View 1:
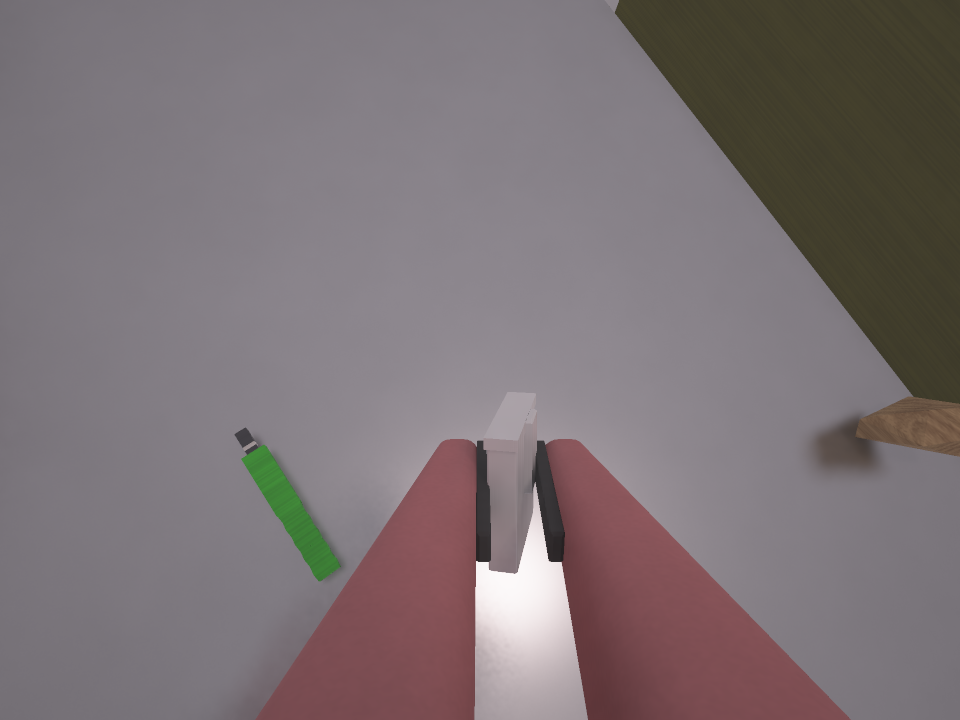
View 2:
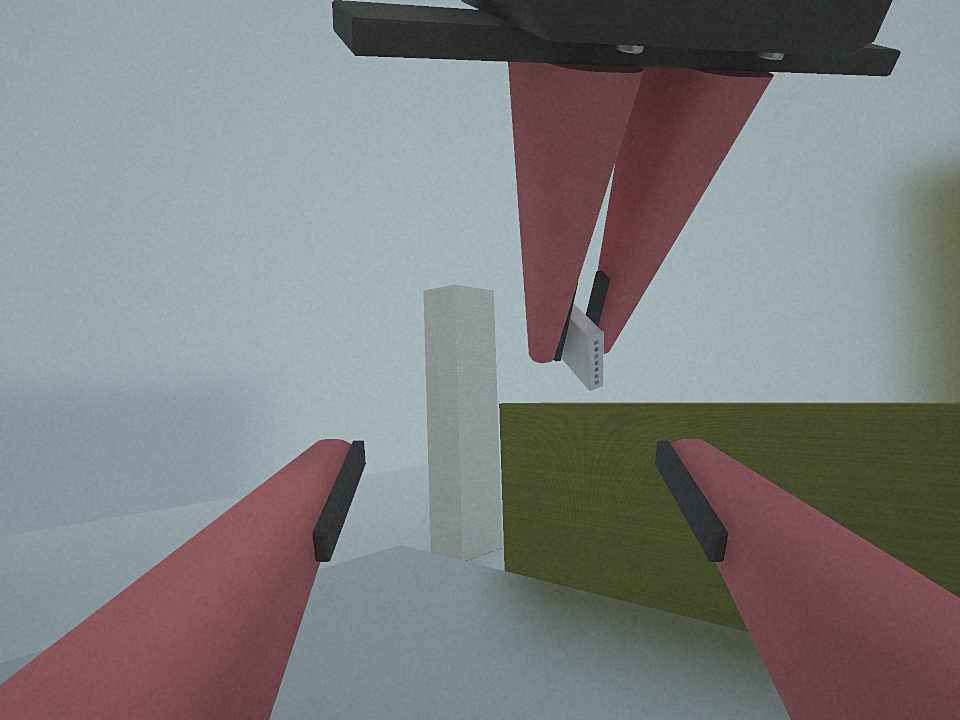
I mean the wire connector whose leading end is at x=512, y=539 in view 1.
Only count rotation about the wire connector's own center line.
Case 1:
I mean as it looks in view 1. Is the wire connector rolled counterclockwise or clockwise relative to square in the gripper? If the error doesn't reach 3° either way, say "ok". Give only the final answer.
Clockwise
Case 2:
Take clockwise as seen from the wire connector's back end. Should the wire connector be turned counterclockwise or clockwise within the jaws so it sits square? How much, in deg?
13° counterclockwise
